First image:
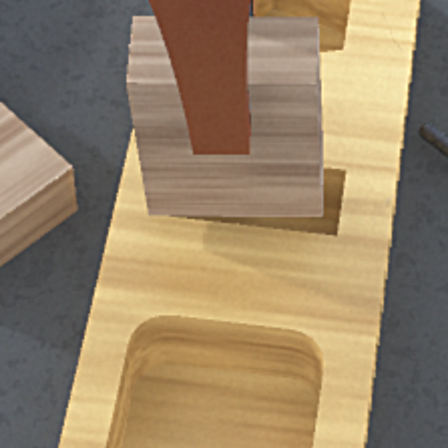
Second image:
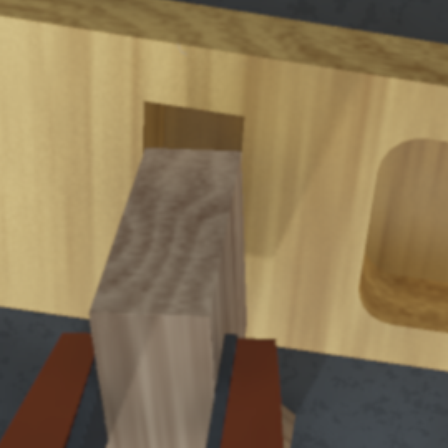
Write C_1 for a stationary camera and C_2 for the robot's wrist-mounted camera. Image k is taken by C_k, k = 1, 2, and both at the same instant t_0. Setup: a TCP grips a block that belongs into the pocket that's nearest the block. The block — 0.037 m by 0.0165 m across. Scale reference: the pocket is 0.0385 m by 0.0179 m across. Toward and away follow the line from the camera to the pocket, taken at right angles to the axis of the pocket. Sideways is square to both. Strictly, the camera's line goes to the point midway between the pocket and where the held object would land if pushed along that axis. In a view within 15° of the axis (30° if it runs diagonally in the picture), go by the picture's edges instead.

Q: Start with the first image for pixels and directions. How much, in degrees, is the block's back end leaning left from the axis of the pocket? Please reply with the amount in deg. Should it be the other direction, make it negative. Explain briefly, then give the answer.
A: Leading end at (236, 184)
10 mm back along its center line: (234, 158)
If it were straight, that would be at (236, 156)
The difference has a component of 2.3 px left
At about 4.73 px/mm, that's 2.3 / 4.73 = 0.5 mm
Its back end leans asin(0.5 / 10) = 3° that way, so its leading end points right
Answer: 3
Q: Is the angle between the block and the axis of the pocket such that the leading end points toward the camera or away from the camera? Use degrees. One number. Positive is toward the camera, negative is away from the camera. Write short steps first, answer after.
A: Leading end at (236, 184)
10 mm back along its center line: (234, 158)
If it were straight, that would be at (236, 156)
The difference has a component of 2.1 px toward the camera
At about 3.76 px/mm, that's 2.1 / 3.76 = 0.6 mm
Its back end leans asin(0.6 / 10) = 3° that way, so its leading end points away from the camera
Answer: -3
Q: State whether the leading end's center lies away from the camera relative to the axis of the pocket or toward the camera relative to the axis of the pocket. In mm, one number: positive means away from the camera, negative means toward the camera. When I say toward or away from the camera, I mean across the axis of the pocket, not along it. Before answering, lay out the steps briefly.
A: The first image: leading end at (236, 184), pocket at (254, 192)
The second image: leading end at (199, 240), pocket at (189, 204)
Let g be the gap along the axis, d the offset away from the first image's camera, and s the offset to the right in the first image
s ≈ -3.9 mm
In the first image it looks 1.8 mm out along the axis: 0.59 g + 0.81 d + 0.01 s = 1.8
In the second image it looks 4.1 mm across the axis (right is positive): -0.9 d - 0.43 s = 4.1
Solving: g = 6.8 mm, d = -2.7 mm
Answer: -2.7
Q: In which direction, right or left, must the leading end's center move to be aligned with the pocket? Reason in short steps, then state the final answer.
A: Leading end at (236, 184), pocket at (254, 192)
Gap along the axis ≈ 6.7 mm
Pushed straight in, it lands at (237, 202)
Its miss has a component of 17.7 px left
Scale that way ≈ 4.58 px/mm
Offset = 17.7 / 4.58 = 3.9 mm
Answer: right
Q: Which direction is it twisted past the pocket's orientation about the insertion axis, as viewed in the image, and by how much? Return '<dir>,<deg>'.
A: counterclockwise,6
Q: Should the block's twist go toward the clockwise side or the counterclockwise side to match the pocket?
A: clockwise
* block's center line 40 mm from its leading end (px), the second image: (168, 380)
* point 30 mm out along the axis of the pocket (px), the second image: (155, 290)
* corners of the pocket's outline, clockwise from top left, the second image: (143, 100), (244, 116), (230, 296), (140, 283)
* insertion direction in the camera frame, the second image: [0.05, -0.58, 0.81]
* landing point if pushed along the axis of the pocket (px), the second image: (205, 222)
